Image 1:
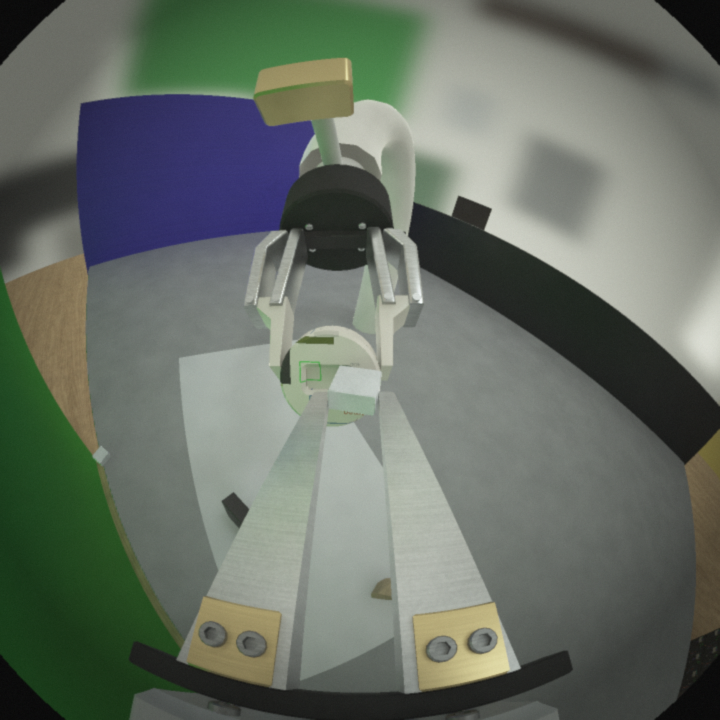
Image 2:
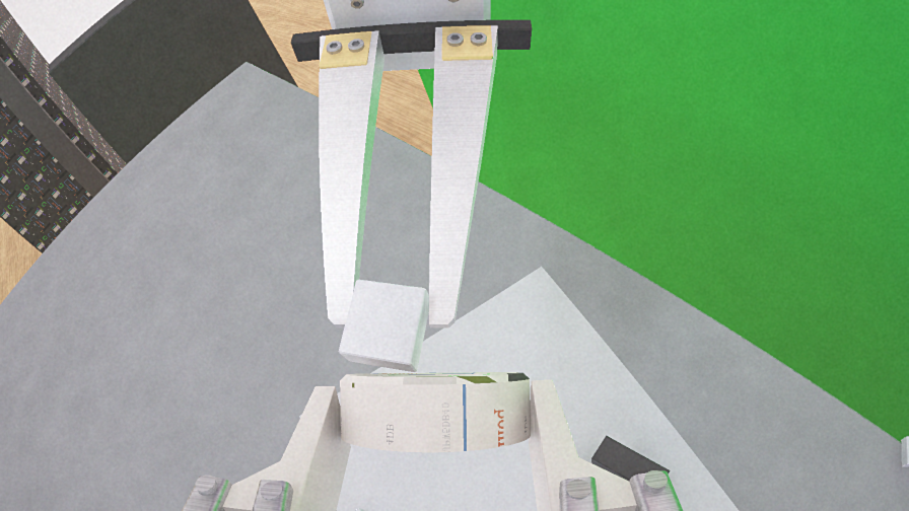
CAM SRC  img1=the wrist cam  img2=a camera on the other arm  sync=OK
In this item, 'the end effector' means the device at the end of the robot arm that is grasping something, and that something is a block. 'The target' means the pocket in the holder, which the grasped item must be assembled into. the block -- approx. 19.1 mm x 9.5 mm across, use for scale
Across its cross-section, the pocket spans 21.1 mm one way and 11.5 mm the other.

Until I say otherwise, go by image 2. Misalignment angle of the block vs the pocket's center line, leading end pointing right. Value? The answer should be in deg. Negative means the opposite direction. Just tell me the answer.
-12
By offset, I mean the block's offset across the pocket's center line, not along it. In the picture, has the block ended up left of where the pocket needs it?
Yes
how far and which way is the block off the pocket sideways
15 mm left
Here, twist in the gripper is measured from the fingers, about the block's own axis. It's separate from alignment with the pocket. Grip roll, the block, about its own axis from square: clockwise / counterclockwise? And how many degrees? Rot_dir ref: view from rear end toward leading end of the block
clockwise, 3°
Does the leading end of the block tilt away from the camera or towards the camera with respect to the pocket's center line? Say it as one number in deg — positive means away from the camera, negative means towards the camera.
-11
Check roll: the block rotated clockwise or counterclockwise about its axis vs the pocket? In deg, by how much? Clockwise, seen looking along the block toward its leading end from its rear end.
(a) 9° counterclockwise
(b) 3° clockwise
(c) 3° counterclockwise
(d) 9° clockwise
b
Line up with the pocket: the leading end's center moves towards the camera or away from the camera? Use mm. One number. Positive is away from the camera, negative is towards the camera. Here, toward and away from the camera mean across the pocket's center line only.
1
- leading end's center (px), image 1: (359, 376)
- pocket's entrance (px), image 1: (327, 380)
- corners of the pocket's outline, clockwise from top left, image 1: (304, 367), (350, 369), (350, 392), (305, 391)
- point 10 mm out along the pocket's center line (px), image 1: (325, 388)
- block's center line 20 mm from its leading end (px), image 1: (351, 403)
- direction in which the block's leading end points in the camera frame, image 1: [0.17, -0.46, 0.87]
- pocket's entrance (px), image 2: (437, 374)
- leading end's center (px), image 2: (377, 363)
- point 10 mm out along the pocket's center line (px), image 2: (437, 335)
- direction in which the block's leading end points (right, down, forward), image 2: [-0.17, 0.90, -0.41]
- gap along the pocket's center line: 3 mm
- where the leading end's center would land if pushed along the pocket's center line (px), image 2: (377, 374)
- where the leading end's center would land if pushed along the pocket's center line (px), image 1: (359, 374)
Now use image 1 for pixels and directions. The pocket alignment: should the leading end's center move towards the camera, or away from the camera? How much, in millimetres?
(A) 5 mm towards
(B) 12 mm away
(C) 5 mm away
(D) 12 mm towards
C
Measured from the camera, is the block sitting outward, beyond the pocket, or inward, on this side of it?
Inward
